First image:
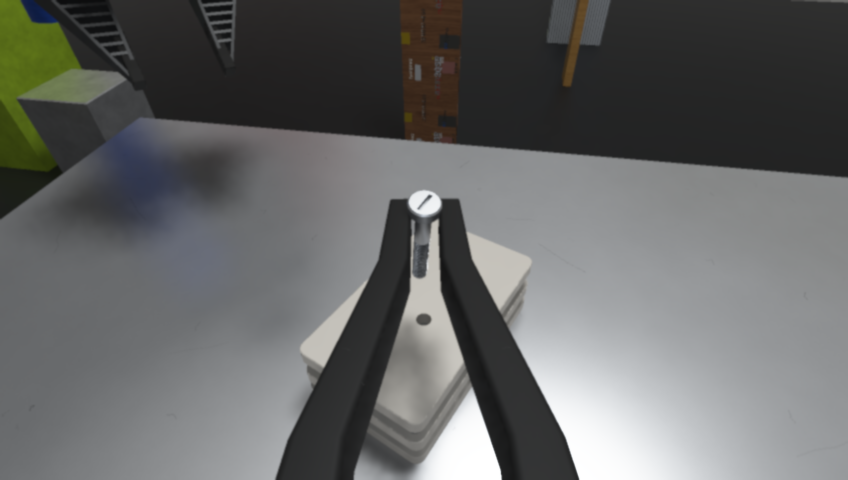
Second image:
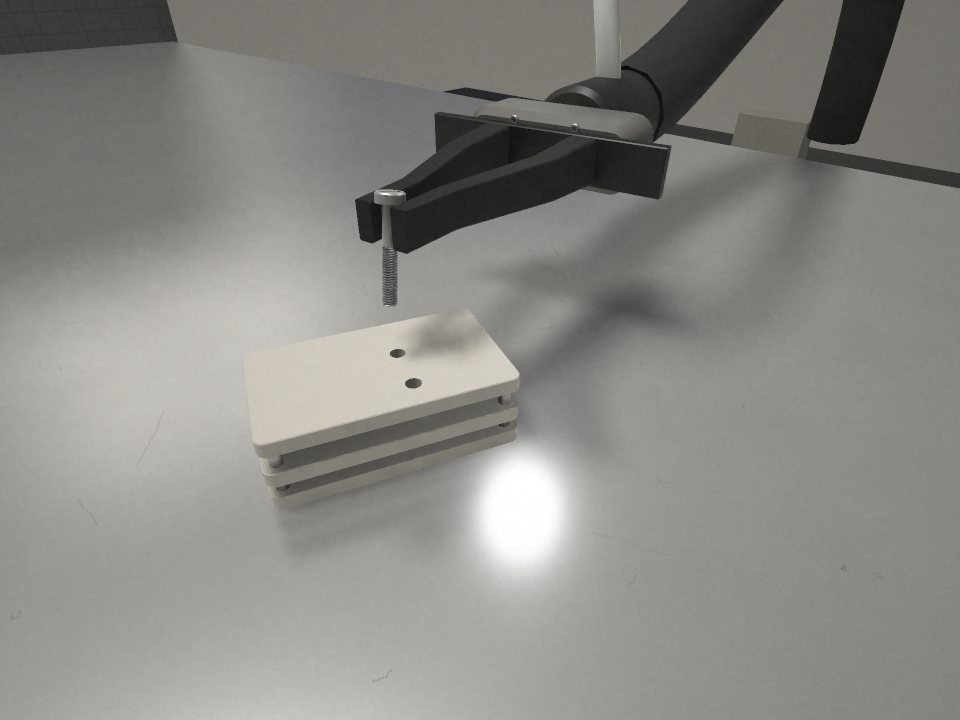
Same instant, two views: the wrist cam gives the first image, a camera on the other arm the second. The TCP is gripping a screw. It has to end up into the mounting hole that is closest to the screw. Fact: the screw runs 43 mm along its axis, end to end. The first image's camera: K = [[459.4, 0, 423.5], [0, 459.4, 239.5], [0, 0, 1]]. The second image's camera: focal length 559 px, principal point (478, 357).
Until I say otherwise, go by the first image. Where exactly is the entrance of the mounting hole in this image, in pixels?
(423, 319)

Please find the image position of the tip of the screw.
(419, 272)

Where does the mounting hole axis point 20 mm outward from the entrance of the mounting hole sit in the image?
(423, 288)

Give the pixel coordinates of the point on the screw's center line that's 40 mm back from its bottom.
(424, 207)

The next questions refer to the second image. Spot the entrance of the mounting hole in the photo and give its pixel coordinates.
(397, 353)

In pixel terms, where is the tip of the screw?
(389, 304)

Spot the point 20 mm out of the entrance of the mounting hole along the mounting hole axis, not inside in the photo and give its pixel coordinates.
(393, 312)

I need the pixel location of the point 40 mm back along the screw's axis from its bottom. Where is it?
(389, 198)

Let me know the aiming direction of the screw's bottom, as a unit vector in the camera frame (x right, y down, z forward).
[-0.06, 0.92, 0.40]

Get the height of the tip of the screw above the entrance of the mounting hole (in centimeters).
2.54 cm

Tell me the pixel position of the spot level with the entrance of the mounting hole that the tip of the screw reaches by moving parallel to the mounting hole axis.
(395, 358)

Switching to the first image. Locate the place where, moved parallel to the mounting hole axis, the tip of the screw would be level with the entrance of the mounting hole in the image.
(420, 313)

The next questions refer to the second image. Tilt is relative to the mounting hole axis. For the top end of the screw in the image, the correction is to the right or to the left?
left

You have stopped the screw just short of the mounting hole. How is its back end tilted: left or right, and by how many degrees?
Right, 5.7°

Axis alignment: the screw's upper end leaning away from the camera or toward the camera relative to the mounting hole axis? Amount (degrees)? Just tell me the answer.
Away, 10.7°

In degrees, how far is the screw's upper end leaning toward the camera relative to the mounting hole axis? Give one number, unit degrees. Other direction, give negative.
-10.7

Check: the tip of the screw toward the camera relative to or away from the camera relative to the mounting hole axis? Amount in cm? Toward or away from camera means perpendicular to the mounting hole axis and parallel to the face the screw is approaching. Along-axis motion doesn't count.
Toward, 0.34 cm

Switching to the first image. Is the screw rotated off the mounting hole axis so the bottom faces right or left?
Left

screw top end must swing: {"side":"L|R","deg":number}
{"side":"L","deg":3.1}

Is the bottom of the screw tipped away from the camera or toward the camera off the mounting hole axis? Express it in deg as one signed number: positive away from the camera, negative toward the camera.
11.7

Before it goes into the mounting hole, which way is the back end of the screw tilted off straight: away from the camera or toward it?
The back end is tilted 11.7° toward the camera.
